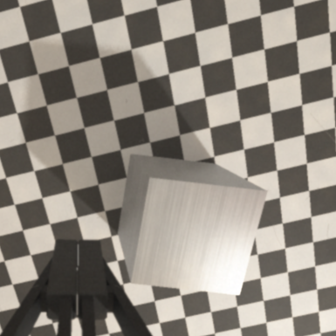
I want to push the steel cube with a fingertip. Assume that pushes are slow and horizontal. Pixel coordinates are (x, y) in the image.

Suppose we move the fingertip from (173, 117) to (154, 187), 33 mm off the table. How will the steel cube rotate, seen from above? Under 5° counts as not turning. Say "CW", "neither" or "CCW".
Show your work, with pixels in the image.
In the image, it goes mostly down.
The center of mass is at (178, 216). Projected to the push's height, it's at (183, 222).
The push's line passes left of the center of mass.
Pushing down, left of the center of mass, turns it counterclockwise.
Answer: CCW
